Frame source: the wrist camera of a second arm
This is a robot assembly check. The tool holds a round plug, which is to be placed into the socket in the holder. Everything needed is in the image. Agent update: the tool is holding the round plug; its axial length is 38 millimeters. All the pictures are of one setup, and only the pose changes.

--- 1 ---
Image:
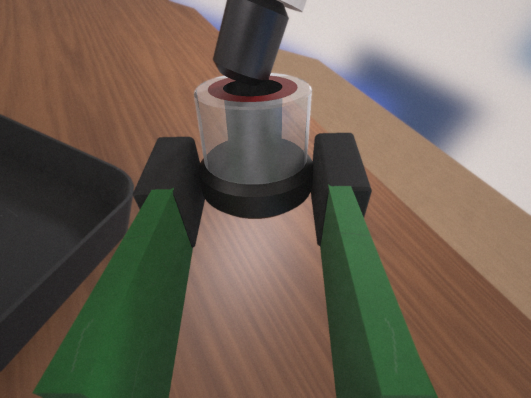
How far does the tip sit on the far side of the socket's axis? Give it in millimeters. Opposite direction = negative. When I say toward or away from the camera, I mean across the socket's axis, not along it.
+1.0
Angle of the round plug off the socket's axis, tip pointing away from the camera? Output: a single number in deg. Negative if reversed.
-5
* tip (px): (238, 77)
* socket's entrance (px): (252, 87)
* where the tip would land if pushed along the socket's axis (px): (239, 86)

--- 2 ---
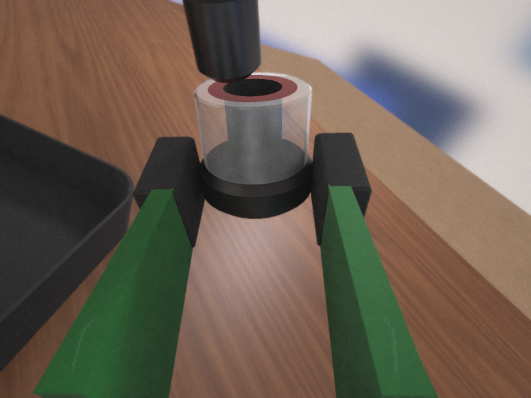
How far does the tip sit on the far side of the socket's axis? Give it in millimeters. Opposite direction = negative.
-3.6
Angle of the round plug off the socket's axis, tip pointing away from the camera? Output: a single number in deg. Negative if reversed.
+14
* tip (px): (230, 71)
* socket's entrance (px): (252, 87)
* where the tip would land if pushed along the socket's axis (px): (232, 93)

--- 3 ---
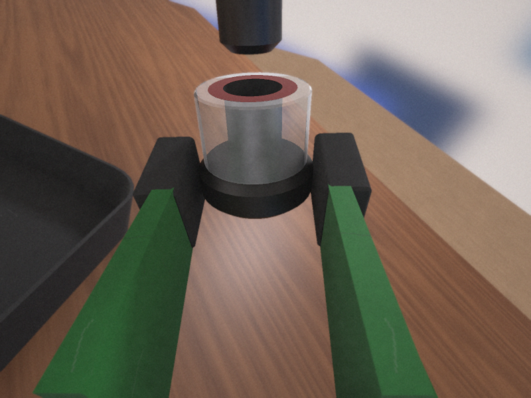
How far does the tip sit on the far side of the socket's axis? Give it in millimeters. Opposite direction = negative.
0.0
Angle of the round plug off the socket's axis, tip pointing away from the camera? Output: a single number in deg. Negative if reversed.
0
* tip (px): (251, 50)
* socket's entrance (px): (252, 87)
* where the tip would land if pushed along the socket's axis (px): (252, 87)

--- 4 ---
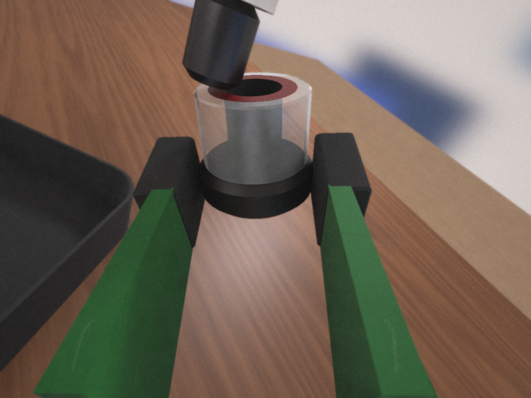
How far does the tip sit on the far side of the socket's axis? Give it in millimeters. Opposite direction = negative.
-0.8
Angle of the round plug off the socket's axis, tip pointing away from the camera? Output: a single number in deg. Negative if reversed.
-4
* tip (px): (210, 81)
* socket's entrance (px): (252, 87)
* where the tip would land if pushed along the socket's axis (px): (211, 90)

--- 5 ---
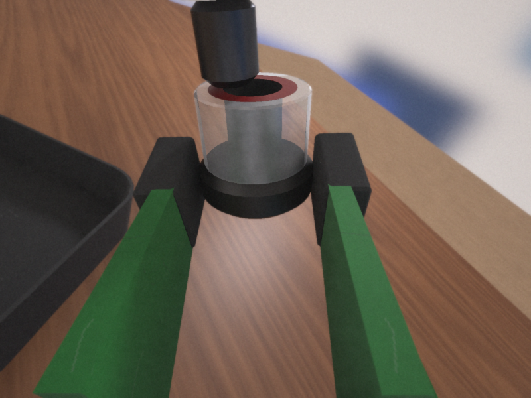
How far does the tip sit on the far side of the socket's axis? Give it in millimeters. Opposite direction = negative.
+1.3
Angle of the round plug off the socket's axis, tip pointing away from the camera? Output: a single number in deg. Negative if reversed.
+1
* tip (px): (231, 81)
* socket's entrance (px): (252, 87)
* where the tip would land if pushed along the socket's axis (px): (231, 86)

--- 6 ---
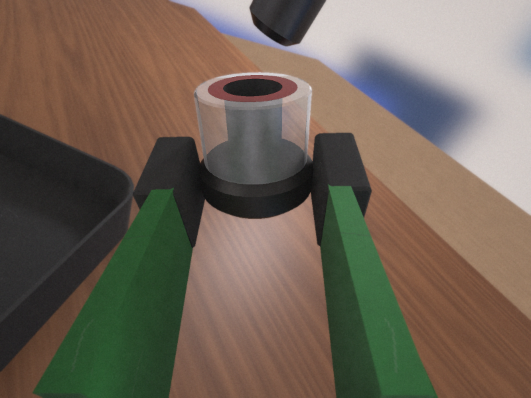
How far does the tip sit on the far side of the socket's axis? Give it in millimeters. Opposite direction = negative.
+4.0
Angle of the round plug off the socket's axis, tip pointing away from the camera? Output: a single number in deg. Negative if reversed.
+5
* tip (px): (270, 33)
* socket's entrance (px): (252, 87)
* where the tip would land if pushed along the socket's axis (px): (271, 80)

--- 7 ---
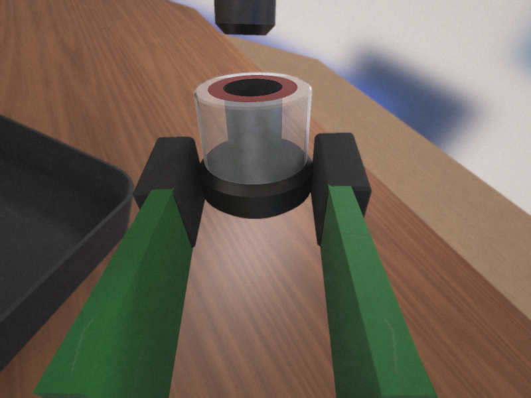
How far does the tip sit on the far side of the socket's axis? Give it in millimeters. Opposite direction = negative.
+3.8
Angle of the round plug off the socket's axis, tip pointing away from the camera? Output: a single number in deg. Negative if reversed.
-7
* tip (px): (245, 34)
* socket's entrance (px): (252, 87)
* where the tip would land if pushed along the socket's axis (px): (247, 81)
